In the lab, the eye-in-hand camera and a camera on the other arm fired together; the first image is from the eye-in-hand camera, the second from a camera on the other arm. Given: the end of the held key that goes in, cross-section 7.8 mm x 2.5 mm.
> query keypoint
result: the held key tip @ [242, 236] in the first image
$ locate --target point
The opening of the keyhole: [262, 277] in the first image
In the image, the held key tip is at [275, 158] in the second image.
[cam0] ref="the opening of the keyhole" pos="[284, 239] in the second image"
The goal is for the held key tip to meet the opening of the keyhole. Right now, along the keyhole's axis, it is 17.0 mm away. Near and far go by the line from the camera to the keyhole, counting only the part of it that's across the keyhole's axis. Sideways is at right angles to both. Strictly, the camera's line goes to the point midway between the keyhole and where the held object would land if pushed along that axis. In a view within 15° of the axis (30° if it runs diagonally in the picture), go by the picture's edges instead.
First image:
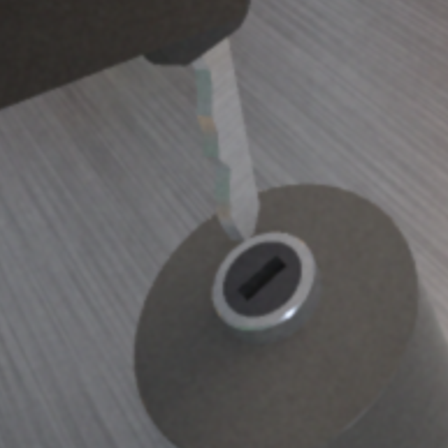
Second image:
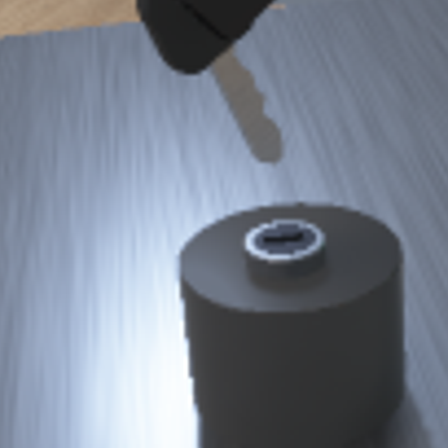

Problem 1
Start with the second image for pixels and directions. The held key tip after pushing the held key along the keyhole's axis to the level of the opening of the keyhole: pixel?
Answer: [280, 229]
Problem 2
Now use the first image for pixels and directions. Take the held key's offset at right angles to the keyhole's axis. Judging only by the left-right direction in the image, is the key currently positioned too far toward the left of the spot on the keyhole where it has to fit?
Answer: No
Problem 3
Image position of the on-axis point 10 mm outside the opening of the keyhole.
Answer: [241, 244]
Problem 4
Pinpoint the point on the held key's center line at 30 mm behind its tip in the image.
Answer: [206, 52]
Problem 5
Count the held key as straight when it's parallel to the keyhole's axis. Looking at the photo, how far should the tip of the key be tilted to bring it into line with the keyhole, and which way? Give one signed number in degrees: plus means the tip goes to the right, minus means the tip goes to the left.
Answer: 17°
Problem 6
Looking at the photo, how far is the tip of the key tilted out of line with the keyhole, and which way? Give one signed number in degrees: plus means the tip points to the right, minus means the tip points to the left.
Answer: -17°
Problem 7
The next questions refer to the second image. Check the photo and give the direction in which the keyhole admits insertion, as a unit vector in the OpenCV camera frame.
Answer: [0.08, 0.90, 0.43]
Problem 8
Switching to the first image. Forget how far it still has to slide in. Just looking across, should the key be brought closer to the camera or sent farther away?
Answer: farther away
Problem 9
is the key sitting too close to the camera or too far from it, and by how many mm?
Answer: too close to the camera, 4.6 mm
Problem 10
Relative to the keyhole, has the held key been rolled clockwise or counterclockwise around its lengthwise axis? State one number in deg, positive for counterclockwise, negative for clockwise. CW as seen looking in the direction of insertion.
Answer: +31
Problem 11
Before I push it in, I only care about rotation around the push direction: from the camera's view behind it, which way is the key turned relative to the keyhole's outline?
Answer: Counterclockwise
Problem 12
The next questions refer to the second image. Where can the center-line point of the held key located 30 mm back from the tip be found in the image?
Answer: [222, 52]
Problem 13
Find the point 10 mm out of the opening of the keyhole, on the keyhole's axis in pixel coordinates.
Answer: [281, 197]
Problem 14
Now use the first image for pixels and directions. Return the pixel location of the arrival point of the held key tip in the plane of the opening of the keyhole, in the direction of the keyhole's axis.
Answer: [278, 294]
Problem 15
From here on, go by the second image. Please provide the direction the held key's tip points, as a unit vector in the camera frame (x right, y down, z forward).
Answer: [0.37, 0.70, 0.61]
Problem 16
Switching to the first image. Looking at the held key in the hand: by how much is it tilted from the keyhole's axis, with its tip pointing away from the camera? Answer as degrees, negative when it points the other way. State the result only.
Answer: -16
